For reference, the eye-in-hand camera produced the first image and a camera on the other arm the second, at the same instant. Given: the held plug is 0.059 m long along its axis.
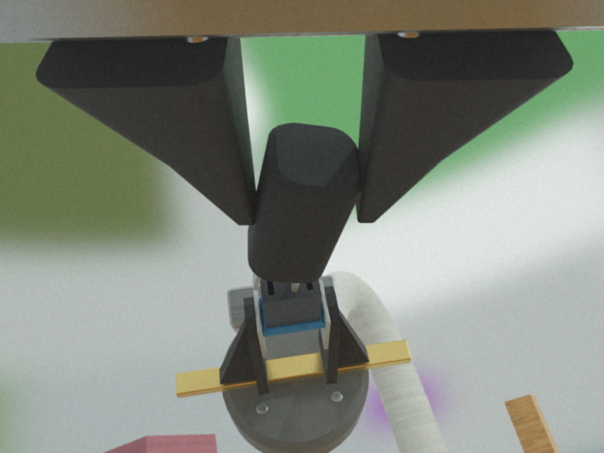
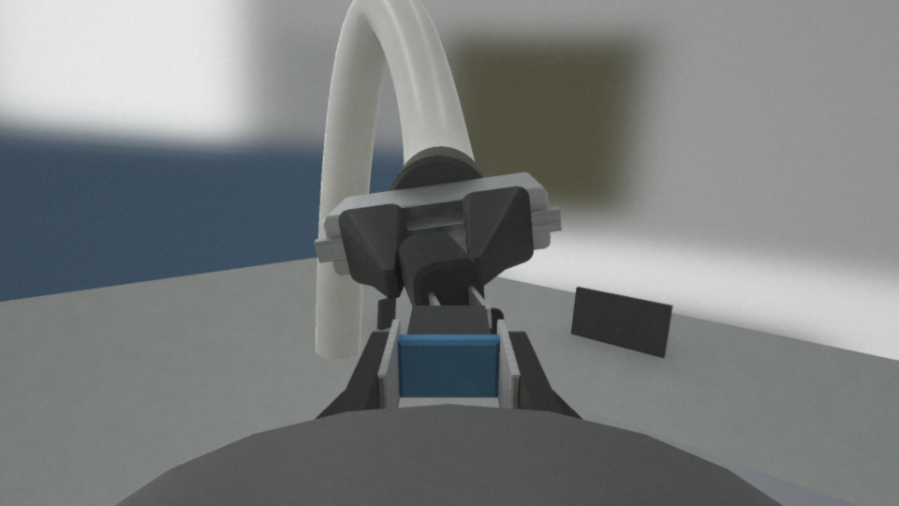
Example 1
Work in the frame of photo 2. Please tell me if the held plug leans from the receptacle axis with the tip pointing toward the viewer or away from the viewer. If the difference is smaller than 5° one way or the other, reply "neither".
neither
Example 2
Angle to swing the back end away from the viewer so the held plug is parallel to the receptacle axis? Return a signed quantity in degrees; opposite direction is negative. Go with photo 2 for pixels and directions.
1.4
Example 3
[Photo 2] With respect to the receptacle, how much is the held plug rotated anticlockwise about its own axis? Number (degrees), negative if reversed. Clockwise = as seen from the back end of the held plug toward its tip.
-4.8
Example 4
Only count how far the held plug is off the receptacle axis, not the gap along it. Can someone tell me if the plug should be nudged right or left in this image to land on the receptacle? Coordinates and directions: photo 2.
It should be nudged left.
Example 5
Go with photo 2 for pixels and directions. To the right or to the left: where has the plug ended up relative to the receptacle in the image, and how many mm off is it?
To the right, 5.0 mm
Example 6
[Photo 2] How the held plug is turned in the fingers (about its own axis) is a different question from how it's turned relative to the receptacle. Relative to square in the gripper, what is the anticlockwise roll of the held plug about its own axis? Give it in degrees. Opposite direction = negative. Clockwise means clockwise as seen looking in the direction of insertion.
3.5
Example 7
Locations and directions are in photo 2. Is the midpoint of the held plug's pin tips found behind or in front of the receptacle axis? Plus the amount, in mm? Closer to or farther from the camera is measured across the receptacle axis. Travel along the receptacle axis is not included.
behind, 0.4 mm
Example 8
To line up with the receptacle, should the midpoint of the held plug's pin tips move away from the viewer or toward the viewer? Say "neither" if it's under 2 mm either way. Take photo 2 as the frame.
neither
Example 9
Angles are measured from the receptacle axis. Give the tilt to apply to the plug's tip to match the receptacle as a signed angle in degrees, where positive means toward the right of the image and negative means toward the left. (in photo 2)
-13.1°
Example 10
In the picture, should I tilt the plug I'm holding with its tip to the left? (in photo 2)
Yes
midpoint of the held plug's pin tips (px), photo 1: (274, 283)
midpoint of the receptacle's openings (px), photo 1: (289, 283)
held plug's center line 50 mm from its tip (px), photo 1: (308, 179)
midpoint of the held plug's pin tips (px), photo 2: (467, 323)
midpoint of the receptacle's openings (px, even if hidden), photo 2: (448, 325)
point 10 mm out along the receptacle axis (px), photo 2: (448, 310)
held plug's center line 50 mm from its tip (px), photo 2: (432, 267)
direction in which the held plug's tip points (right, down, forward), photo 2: [0.23, 0.27, -0.94]
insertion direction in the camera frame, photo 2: [0.00, 0.27, -0.96]
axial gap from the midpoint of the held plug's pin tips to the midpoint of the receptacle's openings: 1.8 mm
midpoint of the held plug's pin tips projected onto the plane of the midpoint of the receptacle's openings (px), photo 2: (467, 325)
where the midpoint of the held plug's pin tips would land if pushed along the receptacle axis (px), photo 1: (274, 286)
